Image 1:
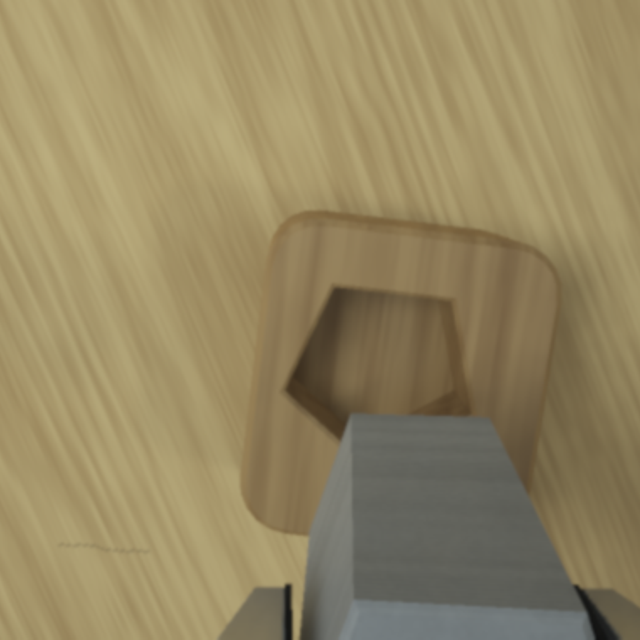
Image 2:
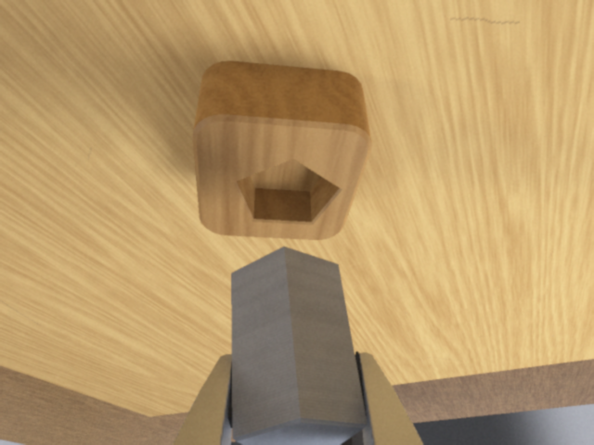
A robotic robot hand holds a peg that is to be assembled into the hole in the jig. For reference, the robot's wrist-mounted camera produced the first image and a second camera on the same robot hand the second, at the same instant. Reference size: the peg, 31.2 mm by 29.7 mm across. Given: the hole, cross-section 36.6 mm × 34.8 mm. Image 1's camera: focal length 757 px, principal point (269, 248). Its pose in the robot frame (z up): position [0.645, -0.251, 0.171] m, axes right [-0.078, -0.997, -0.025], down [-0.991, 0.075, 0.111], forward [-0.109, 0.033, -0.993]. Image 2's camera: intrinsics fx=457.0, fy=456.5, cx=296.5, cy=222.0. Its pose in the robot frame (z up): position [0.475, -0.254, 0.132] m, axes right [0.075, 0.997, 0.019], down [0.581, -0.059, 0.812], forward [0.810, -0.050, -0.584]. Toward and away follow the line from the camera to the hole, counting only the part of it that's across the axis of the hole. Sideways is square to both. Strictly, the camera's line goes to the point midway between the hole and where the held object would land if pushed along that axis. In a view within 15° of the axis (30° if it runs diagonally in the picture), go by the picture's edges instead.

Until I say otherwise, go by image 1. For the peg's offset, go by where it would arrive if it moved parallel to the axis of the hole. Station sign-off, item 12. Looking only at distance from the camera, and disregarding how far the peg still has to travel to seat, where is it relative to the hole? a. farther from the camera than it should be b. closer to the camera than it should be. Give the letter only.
a

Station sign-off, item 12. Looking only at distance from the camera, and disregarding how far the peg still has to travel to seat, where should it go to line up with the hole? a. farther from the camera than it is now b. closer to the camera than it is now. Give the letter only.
b

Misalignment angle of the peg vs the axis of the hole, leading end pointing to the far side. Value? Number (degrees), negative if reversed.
0

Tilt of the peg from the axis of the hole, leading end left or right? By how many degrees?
right, 5°

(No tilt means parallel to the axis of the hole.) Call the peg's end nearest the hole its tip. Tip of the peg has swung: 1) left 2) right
2

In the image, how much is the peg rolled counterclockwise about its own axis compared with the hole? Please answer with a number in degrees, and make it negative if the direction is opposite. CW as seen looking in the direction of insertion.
7

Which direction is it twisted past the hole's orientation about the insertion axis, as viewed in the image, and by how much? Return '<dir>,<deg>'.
counterclockwise,7
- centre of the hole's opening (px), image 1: (382, 373)
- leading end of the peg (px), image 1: (416, 500)
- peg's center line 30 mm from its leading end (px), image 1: (442, 634)
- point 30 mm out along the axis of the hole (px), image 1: (406, 427)
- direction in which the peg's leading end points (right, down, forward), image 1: [0.10, -0.15, 0.98]
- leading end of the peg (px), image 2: (285, 275)
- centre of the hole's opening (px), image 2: (286, 197)
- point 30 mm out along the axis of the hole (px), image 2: (287, 269)
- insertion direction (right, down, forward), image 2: [-0.02, -0.81, 0.58]
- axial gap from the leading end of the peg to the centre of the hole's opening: 37.0 mm
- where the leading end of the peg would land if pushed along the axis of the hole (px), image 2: (284, 181)
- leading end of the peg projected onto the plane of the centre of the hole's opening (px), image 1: (384, 416)

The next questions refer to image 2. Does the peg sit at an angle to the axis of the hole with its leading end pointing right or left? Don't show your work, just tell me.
left

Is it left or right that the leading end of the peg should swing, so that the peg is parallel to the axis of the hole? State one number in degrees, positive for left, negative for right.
-4
